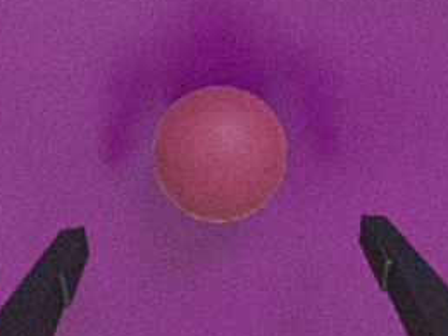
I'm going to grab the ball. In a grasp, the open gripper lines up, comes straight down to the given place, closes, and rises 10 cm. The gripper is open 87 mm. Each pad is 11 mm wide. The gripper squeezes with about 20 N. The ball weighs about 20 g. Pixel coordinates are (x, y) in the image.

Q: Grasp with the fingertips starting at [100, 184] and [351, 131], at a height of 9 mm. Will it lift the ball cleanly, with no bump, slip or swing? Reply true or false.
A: true
